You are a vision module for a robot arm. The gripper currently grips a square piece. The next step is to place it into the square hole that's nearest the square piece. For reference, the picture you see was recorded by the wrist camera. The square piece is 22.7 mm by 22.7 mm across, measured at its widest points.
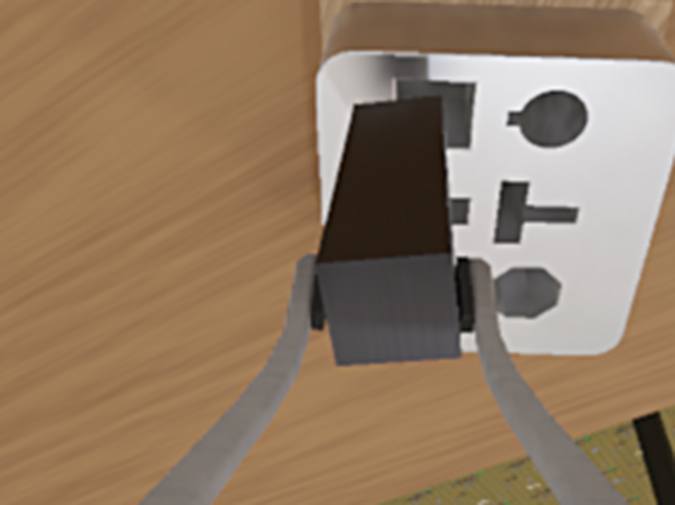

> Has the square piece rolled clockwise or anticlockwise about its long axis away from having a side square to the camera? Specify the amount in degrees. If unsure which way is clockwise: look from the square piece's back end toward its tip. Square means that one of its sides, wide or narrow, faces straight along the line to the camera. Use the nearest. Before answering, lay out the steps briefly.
Across its tip, its midline runs from (359, 143) to (445, 135)
Square to the camera, that would run from (359, 136) to (445, 141)
So it's rolled about 10° anticlockwise
Answer: anticlockwise, 10°

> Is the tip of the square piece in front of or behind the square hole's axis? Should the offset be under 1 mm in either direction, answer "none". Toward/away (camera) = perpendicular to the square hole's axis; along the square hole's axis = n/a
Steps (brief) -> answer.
Tip at (402, 139), square hole at (433, 116)
Gap along the axis ≈ 19.7 mm
Pushed straight in, it lands at (403, 101)
Its miss has a component of 14.0 px toward the viewer
Scale that way ≈ 2.97 px/mm
Offset = 14.0 / 2.97 = 4.7 mm
Answer: in front

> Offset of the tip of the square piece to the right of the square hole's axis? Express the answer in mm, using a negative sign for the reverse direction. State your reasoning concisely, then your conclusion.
Tip at (402, 139), square hole at (433, 116)
Gap along the axis ≈ 19.7 mm
Pushed straight in, it lands at (403, 101)
Its miss has a component of 30.0 px to the left
Scale that way ≈ 3.45 px/mm
Offset = 30.0 / 3.45 = 8.7 mm
Answer: -8.7

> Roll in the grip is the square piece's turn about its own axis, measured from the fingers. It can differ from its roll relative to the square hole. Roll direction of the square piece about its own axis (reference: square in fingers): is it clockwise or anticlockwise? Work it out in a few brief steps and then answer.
Across its tip, its midline runs from (359, 143) to (445, 135)
Square in the fingers, that would run from (359, 137) to (445, 140)
So it's rolled about 8° anticlockwise
Answer: anticlockwise

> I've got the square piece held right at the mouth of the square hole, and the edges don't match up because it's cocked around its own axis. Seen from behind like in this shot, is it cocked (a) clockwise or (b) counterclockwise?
b

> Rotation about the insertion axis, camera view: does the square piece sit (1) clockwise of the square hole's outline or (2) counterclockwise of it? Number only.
2

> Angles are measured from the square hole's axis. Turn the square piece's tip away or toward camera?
toward

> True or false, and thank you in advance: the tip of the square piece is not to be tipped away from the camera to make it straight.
True

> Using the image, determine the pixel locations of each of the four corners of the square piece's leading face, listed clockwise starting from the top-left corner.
(353, 103), (441, 95), (449, 172), (365, 180)

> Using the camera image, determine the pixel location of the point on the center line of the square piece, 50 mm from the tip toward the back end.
(395, 250)

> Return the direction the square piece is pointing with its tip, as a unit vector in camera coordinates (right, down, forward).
[0.03, -0.43, 0.90]

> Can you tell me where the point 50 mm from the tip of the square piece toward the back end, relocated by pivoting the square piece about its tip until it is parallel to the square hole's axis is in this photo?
(396, 274)

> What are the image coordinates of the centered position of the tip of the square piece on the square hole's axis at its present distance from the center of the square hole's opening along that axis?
(435, 154)
